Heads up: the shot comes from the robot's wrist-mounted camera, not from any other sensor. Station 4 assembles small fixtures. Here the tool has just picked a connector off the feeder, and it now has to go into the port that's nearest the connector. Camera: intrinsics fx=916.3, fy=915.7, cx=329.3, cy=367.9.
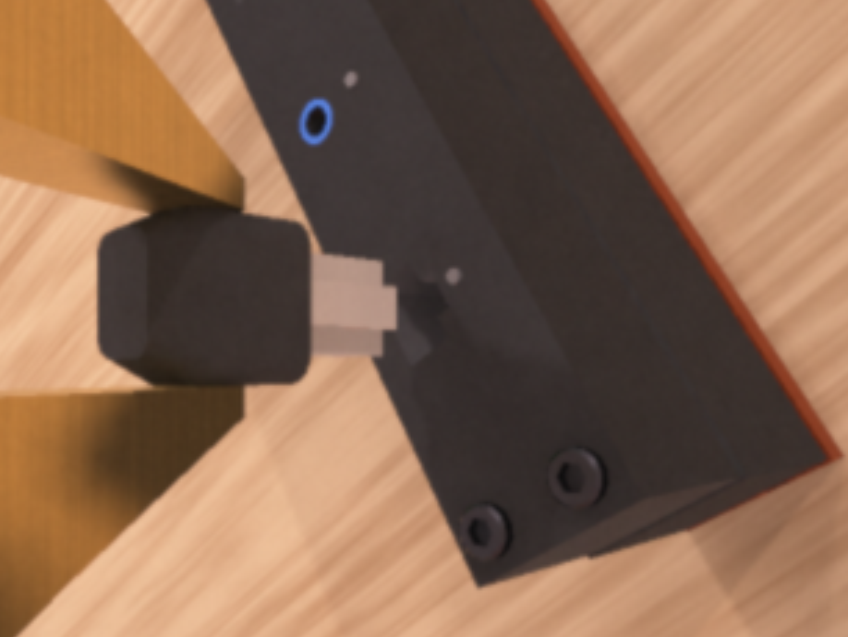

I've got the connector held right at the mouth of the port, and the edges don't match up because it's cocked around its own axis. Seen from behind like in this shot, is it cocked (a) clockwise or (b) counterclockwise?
a
